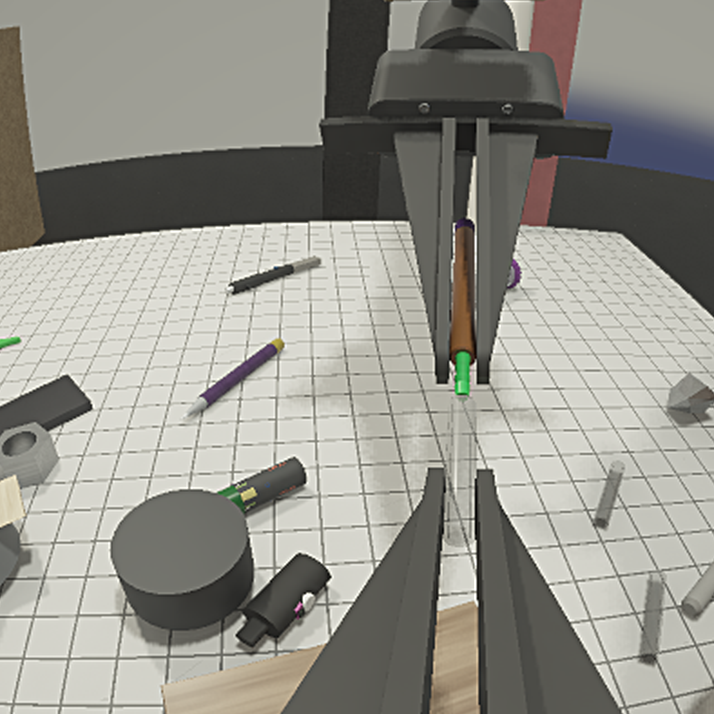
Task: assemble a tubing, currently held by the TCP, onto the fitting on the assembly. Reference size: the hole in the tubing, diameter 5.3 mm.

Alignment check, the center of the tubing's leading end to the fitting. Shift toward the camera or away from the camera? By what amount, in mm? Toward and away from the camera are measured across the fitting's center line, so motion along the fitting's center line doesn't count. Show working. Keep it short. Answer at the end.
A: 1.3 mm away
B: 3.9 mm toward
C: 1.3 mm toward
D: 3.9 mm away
Leading end at (462, 404), fitting at (462, 397)
Gap along the axis ≈ 8.2 mm
Pushed straight on, it lands at (462, 386)
Its miss has a component of 10.4 px toward the camera
Scale that way ≈ 2.66 px/mm
Offset = 10.4 / 2.66 = 3.9 mm
Final answer: D
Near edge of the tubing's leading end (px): (462, 394)
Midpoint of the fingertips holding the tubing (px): (460, 487)
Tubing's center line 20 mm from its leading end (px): (461, 454)
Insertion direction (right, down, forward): [0.04, -0.73, 0.68]
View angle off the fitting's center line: 39 degrees
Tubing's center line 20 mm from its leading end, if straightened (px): (461, 454)
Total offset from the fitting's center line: 3.9 mm
